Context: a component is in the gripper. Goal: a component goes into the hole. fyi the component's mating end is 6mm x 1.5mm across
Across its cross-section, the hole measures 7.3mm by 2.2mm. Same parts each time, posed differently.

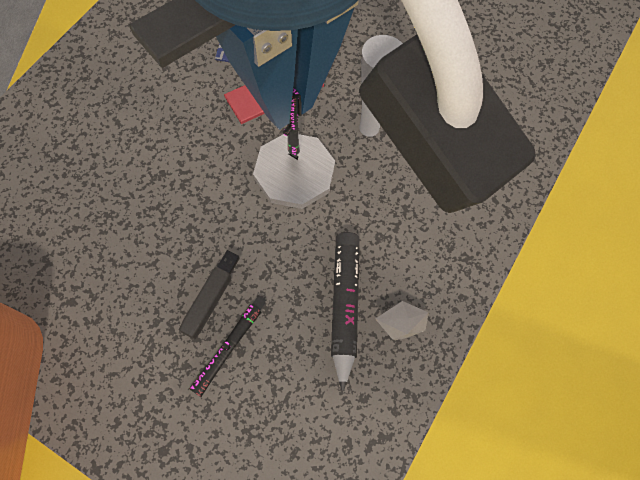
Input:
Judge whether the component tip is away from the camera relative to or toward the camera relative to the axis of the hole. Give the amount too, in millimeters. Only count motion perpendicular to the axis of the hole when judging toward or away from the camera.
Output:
toward, 0.1 mm
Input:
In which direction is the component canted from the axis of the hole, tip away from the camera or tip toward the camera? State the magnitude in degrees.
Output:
0°
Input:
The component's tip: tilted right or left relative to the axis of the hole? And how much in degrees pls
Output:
0°

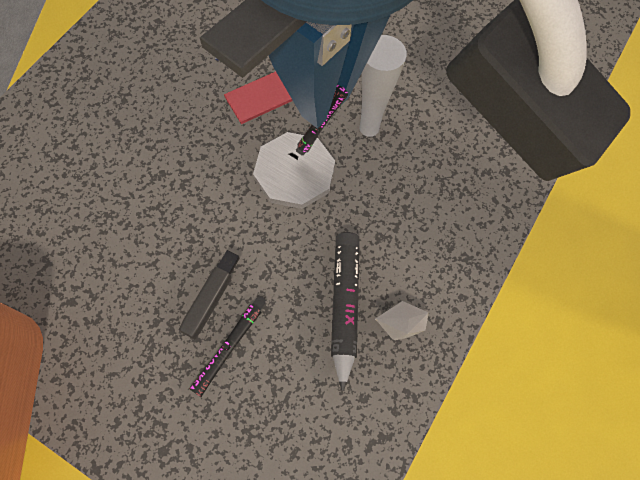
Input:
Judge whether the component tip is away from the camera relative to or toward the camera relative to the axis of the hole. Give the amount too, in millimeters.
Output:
toward, 2.3 mm
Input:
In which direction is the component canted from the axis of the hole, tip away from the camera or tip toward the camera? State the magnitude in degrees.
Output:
toward, 1°
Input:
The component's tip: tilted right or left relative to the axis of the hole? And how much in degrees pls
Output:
left, 21°

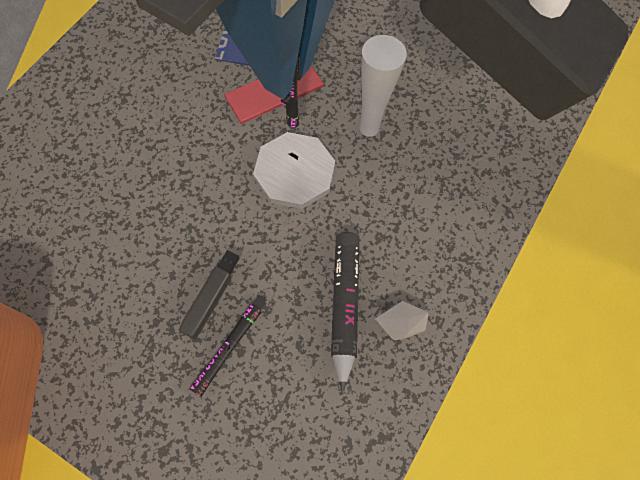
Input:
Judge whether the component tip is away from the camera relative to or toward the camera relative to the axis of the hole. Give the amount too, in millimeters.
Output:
0.0 mm
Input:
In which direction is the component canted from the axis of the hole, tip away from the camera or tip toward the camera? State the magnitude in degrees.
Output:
0°
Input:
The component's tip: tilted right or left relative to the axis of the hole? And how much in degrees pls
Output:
0°

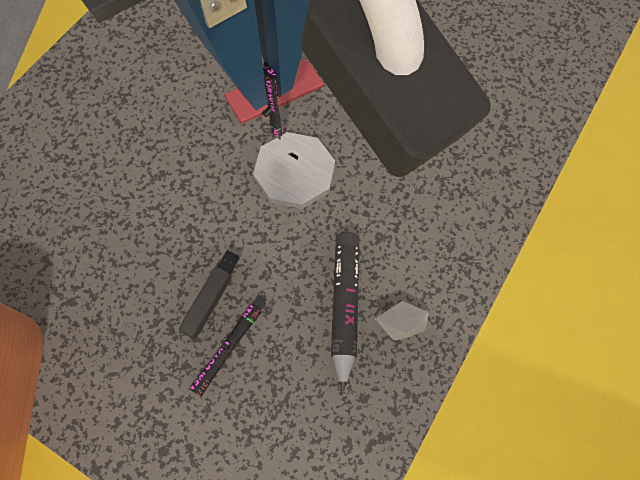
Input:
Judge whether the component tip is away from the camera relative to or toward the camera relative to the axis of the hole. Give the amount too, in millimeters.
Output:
away, 4.8 mm
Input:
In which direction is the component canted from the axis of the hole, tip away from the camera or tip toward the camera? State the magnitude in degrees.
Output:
away, 2°
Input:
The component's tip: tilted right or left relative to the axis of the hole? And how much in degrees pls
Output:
right, 2°

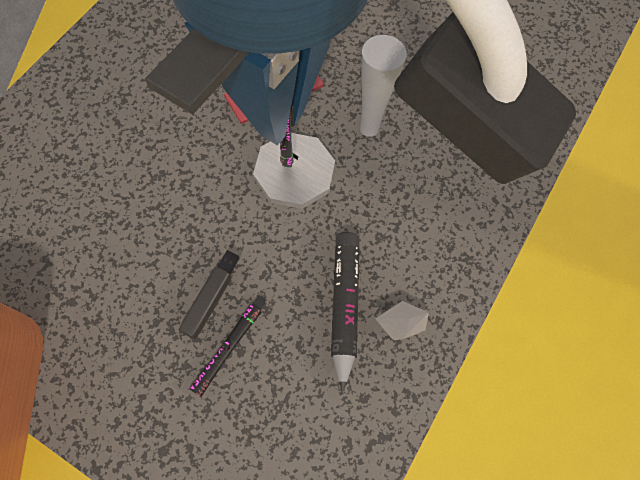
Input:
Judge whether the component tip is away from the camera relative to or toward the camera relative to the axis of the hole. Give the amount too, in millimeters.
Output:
toward, 7.7 mm
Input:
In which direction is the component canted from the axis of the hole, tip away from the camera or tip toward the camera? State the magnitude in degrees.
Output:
0°
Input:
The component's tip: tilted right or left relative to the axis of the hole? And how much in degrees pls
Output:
0°

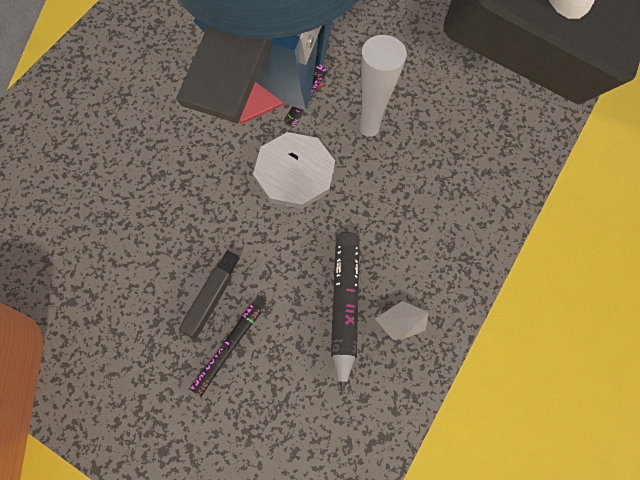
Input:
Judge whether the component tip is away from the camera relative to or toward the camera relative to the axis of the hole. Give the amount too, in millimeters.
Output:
away, 3.8 mm
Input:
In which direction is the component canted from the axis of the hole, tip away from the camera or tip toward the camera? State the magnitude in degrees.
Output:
away, 9°
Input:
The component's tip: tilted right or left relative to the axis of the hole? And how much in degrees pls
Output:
left, 14°

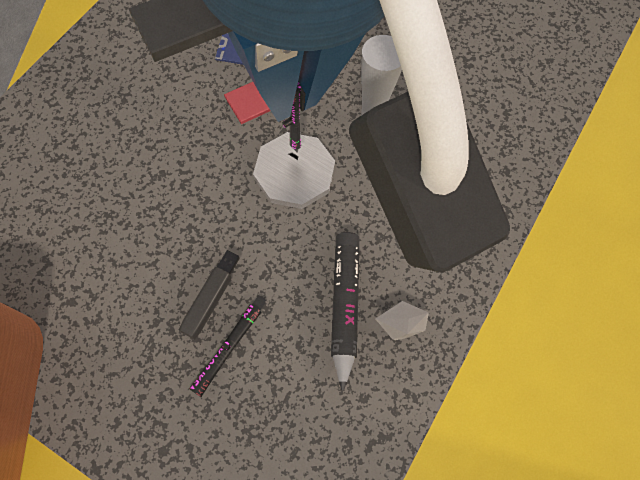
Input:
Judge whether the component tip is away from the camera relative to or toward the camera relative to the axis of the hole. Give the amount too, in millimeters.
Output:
toward, 1.1 mm
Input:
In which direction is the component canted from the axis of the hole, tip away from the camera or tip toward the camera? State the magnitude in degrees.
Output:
0°
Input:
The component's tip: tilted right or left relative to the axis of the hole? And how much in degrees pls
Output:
0°

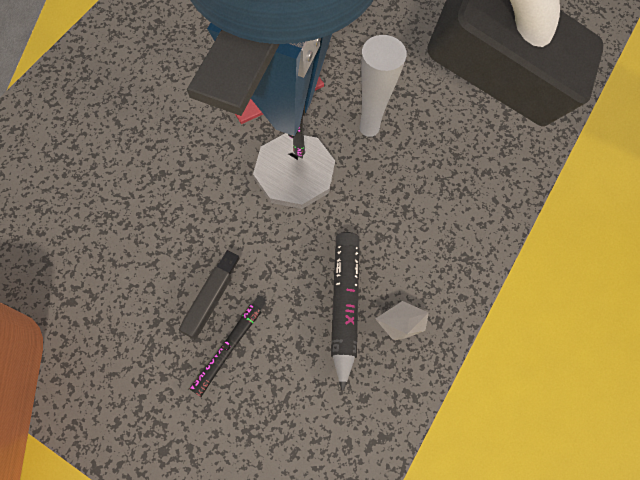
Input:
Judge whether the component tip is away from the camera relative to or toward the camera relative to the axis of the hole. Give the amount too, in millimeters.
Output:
toward, 1.7 mm
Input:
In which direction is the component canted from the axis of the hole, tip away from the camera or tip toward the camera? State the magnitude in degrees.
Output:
away, 1°
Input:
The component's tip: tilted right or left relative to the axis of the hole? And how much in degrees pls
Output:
right, 1°
